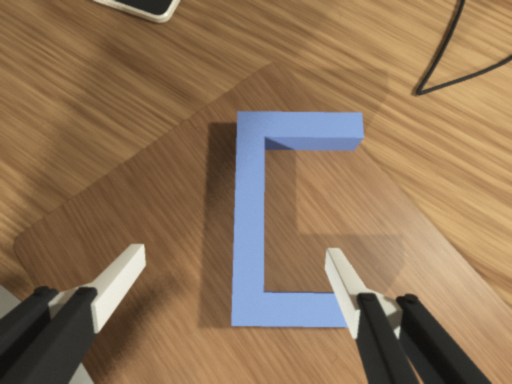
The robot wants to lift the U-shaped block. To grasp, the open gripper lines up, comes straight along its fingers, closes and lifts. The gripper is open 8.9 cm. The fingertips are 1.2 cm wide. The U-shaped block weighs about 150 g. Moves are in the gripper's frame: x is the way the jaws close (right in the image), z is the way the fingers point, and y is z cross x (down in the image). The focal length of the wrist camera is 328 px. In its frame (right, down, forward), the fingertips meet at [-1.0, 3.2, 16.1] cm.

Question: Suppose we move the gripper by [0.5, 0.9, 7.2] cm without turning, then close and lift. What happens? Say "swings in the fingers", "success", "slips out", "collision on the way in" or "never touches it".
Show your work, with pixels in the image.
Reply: Open fingertips: [186, 221] and [312, 223]
Their height above the table: 2.2 cm
Way in: clear.
The fingers overlap it by 0.7 cm from their tips.
Width at the pads: 2.0 cm
Once gripped, the pads press on it head-on.
Weight: about 150 g
Center of mass: [281, 213]
The pads can hold that.
Answer: success

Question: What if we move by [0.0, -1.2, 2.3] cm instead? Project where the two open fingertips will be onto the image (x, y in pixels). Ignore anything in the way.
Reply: [157, 216] and [319, 219]

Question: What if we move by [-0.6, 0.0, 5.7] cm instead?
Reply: [164, 216] and [299, 219]
